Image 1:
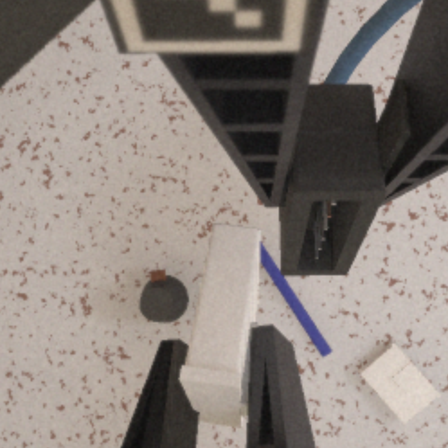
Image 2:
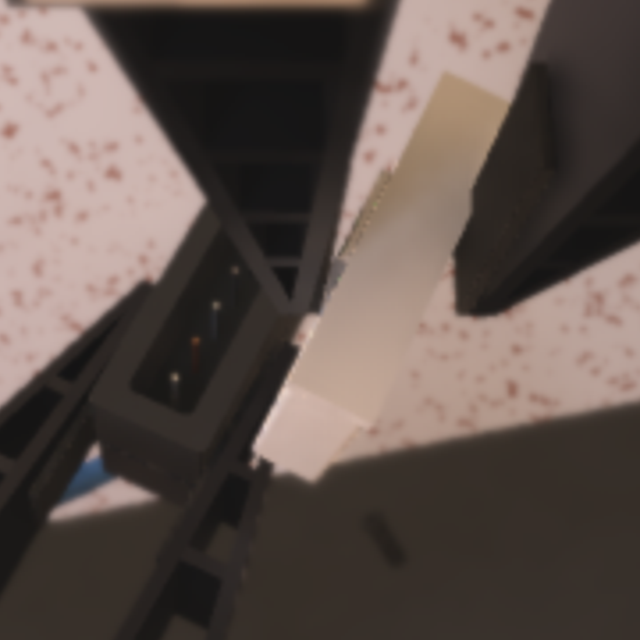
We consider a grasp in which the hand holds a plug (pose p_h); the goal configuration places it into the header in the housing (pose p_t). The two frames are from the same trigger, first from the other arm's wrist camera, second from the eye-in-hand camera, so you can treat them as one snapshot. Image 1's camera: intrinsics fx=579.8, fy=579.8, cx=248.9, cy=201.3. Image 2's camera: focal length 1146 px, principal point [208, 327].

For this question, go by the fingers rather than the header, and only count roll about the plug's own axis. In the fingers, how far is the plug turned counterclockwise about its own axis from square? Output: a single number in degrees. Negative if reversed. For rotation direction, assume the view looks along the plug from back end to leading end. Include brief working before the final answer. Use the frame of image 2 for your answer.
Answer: Across its leading end, its midline runs from [318, 316] to [380, 347]
Square in the fingers, that would run from [315, 330] to [382, 334]
So it's rolled about 25° clockwise
So: -25

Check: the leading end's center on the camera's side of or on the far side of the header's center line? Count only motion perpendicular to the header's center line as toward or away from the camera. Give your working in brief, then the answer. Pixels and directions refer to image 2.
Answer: Image 2: leading end at [349, 332], header at [226, 282]
Image 1: leading end at [238, 268], header at [324, 240]
Let g be the gap along the axis, d the offset away from image 2's camera, and s the offset to the right in image 2
s ≈ 16.5 mm
In image 2 it looks -5.3 mm out along the axis: 0.52 g + 0.85 d - 0.09 s = -5.3
In image 1 it looks 4.6 mm out along the axis: 0.93 g + 0.36 d + 0.06 s = 4.6
Solving: g = 7.4 mm, d = -9.0 mm
So: Camera's side

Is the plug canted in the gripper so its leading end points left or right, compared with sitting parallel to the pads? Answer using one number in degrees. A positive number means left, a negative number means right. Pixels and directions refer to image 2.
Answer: 8

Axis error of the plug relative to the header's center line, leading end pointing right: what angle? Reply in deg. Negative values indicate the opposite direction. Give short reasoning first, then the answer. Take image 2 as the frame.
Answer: Leading end at [349, 332]
20 mm back along its center line: [392, 264]
If it were straight, that would be at [371, 243]
The difference has a component of 23.0 px right
At about 9.39 px/mm, that's 23.0 / 9.39 = 2.4 mm
Its back end leans asin(2.4 / 20) = 7° that way, so its leading end points left
So: -7

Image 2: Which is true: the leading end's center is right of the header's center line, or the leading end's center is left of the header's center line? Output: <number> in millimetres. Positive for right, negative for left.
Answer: 16.5

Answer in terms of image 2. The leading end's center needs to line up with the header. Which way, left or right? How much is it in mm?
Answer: Left, 16.5 mm

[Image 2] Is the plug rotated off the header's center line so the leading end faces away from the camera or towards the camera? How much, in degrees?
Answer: Away, 6°

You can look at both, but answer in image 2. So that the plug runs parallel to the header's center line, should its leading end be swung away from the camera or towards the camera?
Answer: Towards

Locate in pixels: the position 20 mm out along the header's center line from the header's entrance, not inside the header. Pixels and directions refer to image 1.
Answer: [331, 334]

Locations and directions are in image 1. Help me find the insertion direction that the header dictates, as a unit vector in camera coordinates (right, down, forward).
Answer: [-0.01, -0.90, 0.43]

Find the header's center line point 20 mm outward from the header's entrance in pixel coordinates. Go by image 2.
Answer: [231, 194]

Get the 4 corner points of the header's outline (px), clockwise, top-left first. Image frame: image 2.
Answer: [257, 162], [317, 186], [190, 417], [125, 388]

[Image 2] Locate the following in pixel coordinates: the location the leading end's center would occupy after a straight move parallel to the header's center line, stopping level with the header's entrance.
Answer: [342, 359]

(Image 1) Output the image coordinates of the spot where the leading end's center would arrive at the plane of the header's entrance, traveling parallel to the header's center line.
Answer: [238, 234]

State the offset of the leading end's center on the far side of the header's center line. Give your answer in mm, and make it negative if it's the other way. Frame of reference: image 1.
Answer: -5.0

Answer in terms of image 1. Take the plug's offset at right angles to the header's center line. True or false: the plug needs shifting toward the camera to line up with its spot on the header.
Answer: False
